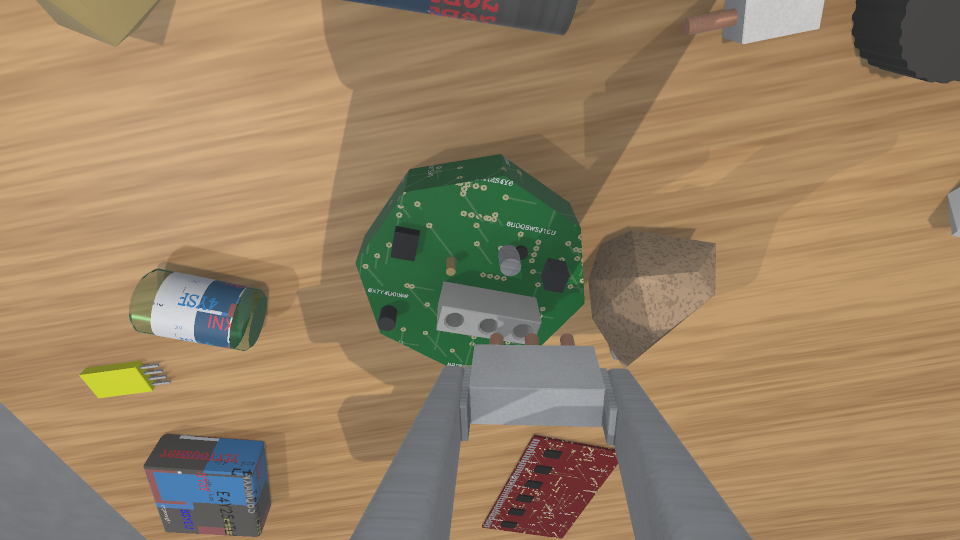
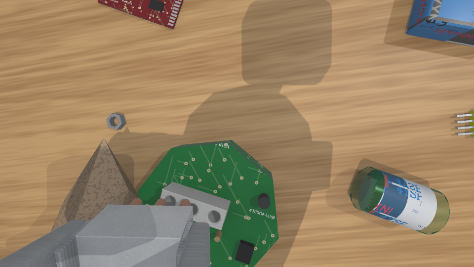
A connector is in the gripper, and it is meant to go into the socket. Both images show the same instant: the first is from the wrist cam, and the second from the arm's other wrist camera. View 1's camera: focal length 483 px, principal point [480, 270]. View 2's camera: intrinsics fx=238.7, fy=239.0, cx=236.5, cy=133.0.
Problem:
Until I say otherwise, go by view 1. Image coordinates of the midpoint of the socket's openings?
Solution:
[489, 327]
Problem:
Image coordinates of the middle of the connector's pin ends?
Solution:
[531, 338]
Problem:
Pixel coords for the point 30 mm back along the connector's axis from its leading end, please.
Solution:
[535, 394]
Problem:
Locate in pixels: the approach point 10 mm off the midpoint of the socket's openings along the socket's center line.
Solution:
[490, 346]
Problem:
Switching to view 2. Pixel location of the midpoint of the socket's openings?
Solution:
[191, 209]
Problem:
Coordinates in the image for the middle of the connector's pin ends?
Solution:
[161, 202]
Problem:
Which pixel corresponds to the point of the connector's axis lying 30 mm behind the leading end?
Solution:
[136, 242]
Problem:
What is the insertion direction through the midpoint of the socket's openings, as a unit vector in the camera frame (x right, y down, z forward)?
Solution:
[0.10, -0.06, 0.99]
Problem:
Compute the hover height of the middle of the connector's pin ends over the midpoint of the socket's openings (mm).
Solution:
3 mm
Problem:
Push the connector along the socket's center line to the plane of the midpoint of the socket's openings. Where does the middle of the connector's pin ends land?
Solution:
[163, 200]
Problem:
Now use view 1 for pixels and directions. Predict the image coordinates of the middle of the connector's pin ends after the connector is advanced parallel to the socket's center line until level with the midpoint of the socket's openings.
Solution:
[530, 333]
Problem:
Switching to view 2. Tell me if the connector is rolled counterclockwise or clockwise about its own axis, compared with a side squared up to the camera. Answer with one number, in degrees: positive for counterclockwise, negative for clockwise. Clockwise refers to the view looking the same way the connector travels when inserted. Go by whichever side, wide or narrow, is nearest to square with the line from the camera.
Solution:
32
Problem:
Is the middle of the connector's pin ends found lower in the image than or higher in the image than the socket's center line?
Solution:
higher
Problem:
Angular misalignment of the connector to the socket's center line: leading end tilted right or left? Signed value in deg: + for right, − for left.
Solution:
-5
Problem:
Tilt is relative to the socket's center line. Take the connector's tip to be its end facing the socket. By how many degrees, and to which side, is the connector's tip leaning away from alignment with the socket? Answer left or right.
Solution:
5 degrees, left
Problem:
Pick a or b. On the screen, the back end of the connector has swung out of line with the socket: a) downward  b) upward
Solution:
a
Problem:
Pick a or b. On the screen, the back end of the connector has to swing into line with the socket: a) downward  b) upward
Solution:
b
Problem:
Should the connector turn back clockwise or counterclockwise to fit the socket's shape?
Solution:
clockwise
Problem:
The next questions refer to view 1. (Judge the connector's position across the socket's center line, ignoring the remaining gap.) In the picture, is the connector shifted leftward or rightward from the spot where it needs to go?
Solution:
It's shifted rightward.
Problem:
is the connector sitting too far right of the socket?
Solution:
yes
